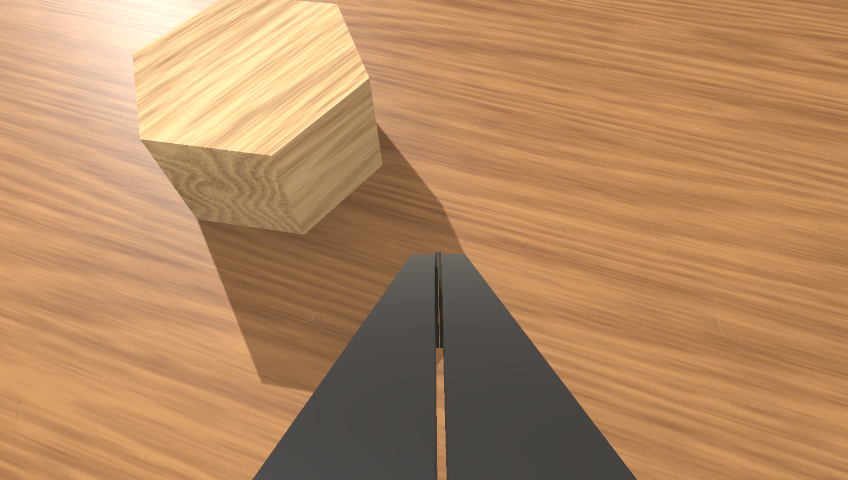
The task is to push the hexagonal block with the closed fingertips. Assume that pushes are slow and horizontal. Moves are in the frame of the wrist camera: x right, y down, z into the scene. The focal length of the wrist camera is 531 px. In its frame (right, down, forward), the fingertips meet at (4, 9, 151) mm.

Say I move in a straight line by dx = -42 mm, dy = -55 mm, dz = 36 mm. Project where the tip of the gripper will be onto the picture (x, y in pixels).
(317, 107)

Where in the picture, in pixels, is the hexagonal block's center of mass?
(265, 112)

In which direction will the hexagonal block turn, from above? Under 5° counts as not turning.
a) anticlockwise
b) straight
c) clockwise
a
